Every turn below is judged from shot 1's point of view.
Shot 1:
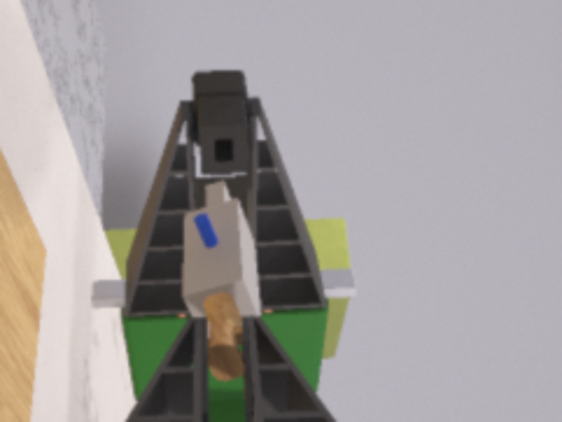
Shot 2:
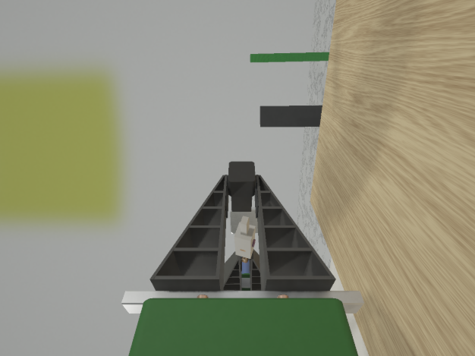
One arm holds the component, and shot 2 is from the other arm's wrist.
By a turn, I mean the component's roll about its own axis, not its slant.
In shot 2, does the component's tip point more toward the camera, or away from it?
toward
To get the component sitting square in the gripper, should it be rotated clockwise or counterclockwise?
clockwise
